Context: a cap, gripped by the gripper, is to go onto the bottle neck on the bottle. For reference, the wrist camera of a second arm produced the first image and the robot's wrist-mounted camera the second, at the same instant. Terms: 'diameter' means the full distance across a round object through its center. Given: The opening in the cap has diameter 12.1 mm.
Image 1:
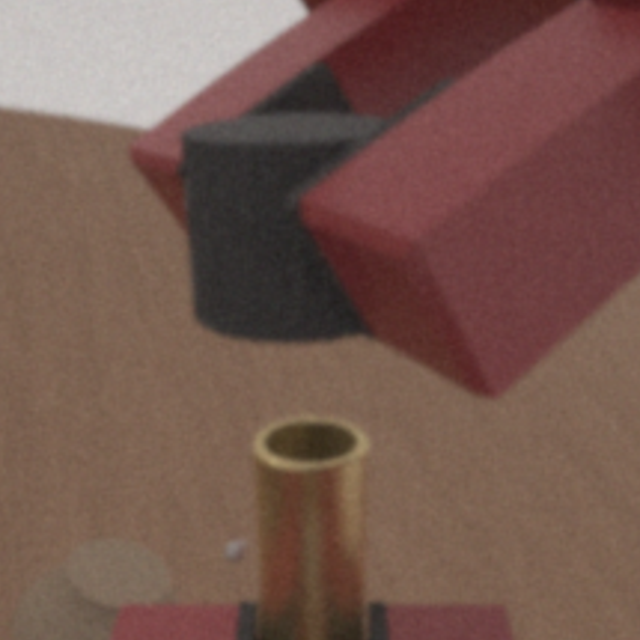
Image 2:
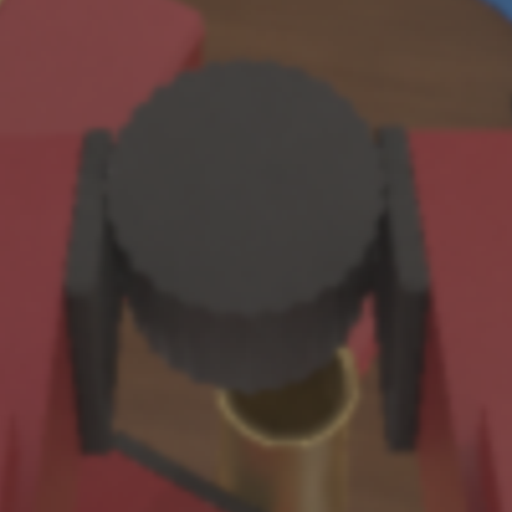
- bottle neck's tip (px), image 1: (310, 440)
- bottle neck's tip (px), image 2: (287, 377)
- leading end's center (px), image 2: (246, 274)
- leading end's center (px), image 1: (296, 307)
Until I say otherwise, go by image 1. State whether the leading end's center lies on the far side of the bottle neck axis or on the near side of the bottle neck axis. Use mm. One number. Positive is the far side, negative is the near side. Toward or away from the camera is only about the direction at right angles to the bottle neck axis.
-4.4
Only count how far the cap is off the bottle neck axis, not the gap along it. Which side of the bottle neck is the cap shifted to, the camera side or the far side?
The camera side, 4.4 mm.
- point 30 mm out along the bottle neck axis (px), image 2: (297, 240)
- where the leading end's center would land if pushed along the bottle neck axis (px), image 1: (298, 461)
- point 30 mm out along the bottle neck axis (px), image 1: (308, 135)
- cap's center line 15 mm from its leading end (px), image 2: (245, 189)
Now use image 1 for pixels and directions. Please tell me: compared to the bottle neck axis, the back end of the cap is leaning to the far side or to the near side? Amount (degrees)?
0°
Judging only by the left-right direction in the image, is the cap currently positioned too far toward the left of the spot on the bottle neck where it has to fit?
Yes
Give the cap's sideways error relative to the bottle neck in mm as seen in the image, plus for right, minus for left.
-1.2 mm
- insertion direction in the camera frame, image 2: [0.00, 0.36, 0.93]
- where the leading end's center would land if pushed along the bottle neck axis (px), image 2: (247, 340)
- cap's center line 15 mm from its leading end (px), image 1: (292, 139)
